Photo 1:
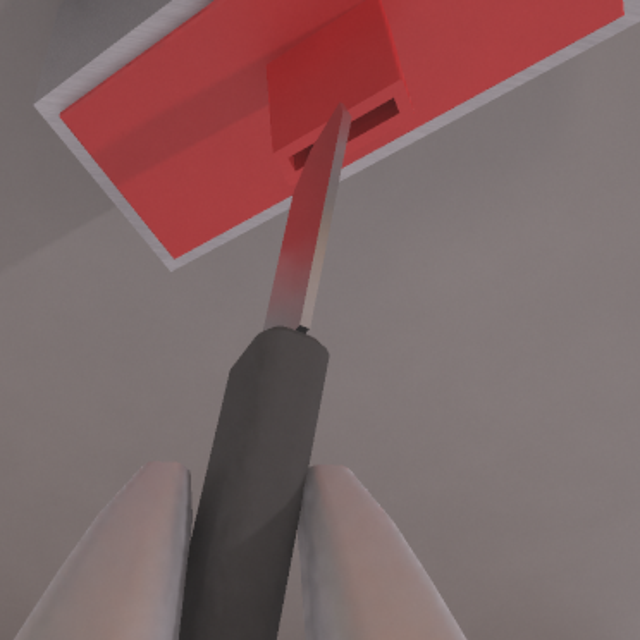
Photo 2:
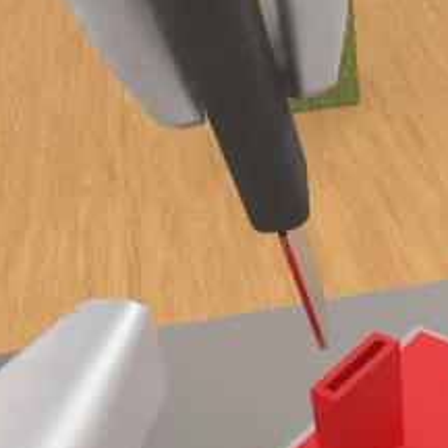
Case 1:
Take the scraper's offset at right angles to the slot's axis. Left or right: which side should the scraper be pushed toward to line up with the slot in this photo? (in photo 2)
right

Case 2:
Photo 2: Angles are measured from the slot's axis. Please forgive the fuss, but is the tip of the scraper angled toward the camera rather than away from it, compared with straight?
No

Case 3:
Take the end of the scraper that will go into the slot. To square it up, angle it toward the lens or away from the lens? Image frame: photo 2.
Toward the lens

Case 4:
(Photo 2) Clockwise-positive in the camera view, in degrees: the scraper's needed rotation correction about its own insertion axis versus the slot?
39°

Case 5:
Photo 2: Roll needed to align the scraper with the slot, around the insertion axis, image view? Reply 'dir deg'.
cw 39

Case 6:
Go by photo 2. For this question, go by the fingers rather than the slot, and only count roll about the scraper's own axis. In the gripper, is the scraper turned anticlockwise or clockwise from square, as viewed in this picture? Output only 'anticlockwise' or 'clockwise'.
clockwise

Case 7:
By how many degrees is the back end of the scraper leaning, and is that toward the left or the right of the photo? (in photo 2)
7°, toward the left.

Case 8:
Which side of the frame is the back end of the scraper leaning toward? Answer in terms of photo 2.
Left

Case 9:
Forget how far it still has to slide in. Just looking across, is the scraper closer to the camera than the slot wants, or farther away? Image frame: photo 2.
farther away

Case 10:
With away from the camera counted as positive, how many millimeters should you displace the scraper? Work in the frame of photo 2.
-5.3 mm

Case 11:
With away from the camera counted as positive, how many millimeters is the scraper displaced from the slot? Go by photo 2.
5.3 mm
